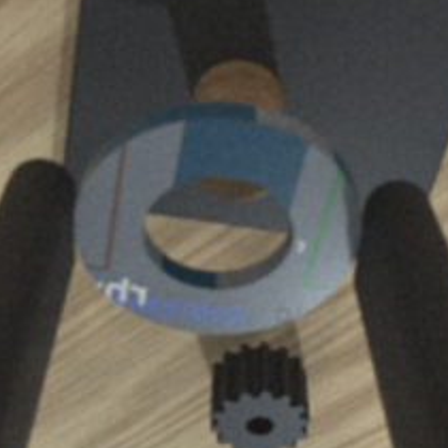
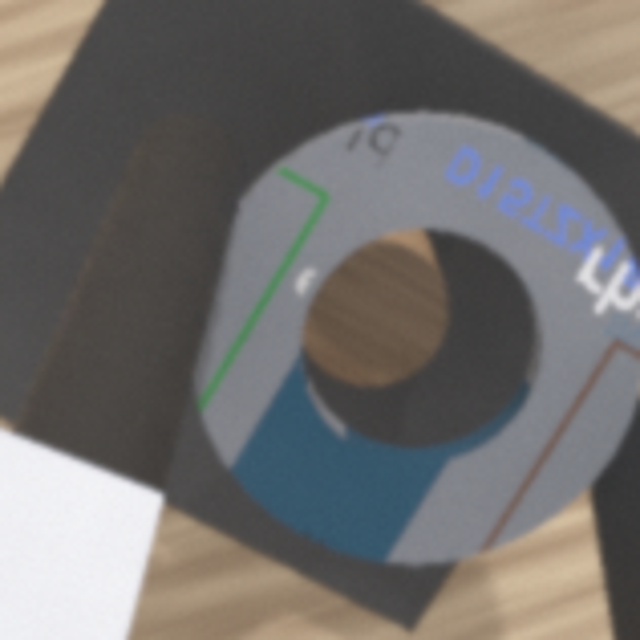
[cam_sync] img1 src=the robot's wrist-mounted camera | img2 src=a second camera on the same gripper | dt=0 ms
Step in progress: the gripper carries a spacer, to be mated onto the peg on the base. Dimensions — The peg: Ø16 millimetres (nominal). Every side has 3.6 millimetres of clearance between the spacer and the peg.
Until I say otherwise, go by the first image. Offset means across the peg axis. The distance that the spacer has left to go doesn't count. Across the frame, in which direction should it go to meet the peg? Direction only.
right
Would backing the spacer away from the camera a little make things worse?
Yes
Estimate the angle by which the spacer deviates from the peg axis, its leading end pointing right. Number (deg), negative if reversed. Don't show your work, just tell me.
0
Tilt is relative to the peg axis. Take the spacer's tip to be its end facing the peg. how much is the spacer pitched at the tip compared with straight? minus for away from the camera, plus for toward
+2°
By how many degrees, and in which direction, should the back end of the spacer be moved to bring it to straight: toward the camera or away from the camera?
2°, toward the camera
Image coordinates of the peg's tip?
(238, 162)
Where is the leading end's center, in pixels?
(217, 216)
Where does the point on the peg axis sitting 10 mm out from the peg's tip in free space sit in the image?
(238, 199)
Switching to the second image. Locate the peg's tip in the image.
(372, 312)
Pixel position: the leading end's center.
(418, 335)
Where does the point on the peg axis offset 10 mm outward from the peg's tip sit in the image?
(377, 342)
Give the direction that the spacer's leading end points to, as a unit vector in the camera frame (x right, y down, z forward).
[-0.09, -0.21, 0.97]
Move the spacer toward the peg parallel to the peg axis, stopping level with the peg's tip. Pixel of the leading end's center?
(409, 302)
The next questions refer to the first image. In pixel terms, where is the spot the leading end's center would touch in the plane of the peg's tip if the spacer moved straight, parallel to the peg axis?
(218, 174)
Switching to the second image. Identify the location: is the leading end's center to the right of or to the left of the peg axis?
right
